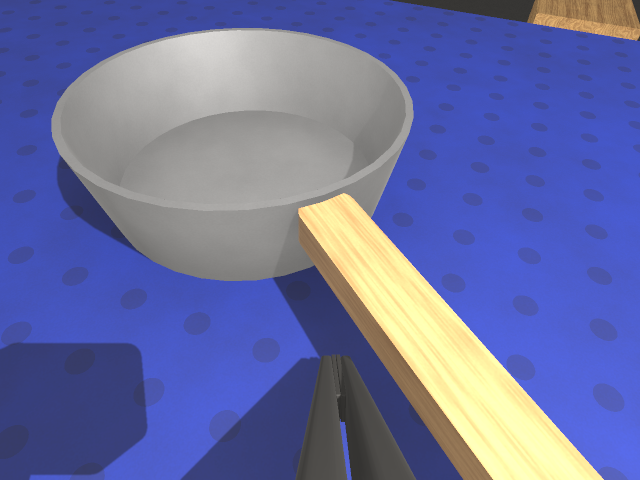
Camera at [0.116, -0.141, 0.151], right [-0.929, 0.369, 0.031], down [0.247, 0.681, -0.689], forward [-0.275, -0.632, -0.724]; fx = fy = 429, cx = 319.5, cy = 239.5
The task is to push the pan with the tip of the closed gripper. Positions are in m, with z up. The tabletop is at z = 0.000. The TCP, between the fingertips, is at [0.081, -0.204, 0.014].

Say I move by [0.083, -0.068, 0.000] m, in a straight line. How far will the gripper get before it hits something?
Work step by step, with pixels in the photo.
Path of the gripper's tip: [335, 365] to [74, 284]
Height above the table: 0.014 m to 0.014 m
Nothing is in the way.
Answer: All the way

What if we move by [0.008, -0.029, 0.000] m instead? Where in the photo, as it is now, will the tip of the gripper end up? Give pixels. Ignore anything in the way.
[286, 307]
